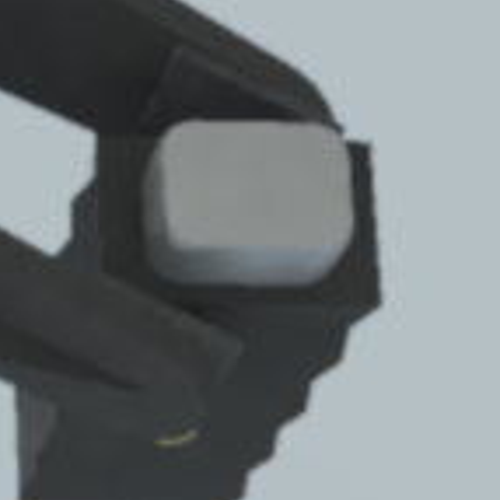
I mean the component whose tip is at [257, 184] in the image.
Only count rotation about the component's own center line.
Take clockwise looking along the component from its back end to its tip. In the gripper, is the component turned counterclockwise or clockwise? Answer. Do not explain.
Clockwise
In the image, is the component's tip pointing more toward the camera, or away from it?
Toward
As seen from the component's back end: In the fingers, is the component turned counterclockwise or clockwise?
Clockwise
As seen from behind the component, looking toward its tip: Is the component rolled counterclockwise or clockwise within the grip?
Clockwise
